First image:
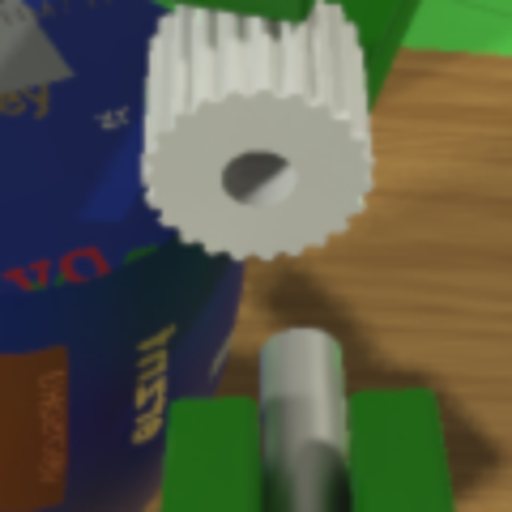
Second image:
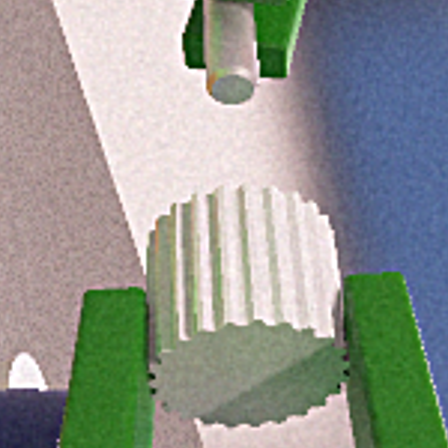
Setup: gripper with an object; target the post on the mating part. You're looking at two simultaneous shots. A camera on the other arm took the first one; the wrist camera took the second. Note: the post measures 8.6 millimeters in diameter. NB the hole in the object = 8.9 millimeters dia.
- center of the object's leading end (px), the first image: (258, 179)
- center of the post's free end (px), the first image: (300, 350)
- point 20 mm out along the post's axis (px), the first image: (294, 223)
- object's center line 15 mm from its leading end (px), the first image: (256, 99)
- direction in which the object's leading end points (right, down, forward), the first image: [0.05, 0.70, -0.72]
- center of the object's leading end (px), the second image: (240, 244)
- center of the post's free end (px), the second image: (232, 90)
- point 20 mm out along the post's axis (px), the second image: (237, 183)
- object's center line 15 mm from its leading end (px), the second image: (246, 330)
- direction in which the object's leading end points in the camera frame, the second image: [-0.09, -0.75, 0.66]
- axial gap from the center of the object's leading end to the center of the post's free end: 28 mm
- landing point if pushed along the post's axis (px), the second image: (233, 107)
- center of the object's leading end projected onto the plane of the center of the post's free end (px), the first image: (262, 352)
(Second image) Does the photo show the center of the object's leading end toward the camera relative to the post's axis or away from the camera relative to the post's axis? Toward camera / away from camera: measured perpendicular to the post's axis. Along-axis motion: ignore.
away
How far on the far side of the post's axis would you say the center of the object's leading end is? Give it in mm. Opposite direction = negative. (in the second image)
4
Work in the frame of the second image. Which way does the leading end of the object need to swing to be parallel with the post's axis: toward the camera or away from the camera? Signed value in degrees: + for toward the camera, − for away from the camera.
0
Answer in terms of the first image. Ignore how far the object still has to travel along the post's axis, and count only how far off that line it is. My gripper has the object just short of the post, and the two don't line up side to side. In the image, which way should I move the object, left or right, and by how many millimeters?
Right, 4 mm
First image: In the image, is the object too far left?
Yes
